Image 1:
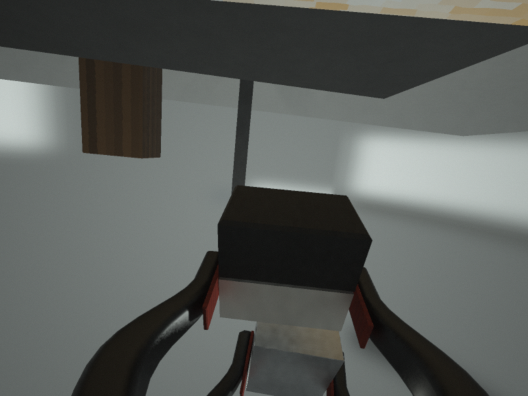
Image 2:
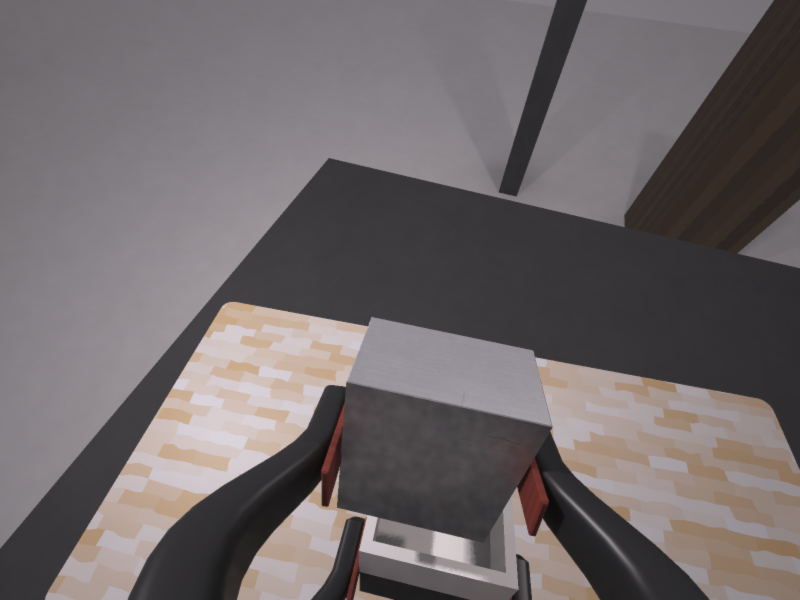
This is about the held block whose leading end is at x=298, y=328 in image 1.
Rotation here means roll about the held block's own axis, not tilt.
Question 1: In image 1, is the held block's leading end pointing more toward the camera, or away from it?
toward
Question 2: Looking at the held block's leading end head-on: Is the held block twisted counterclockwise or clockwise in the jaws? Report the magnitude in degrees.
3.3° counterclockwise
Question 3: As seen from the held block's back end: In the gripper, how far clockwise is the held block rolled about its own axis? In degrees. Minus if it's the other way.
+3.3
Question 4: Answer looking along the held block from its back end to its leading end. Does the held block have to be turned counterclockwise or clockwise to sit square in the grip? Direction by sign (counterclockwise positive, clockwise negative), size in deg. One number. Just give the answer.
+3.3
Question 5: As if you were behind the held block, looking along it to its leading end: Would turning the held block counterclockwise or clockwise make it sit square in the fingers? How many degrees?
3.3° counterclockwise
